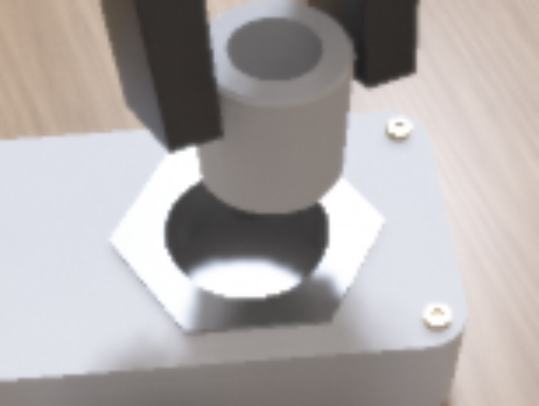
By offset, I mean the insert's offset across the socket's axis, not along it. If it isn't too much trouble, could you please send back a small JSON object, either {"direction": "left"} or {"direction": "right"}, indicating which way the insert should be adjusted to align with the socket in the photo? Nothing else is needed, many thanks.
{"direction": "left"}
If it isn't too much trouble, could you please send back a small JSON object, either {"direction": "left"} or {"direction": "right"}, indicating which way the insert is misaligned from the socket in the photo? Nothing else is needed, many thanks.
{"direction": "right"}
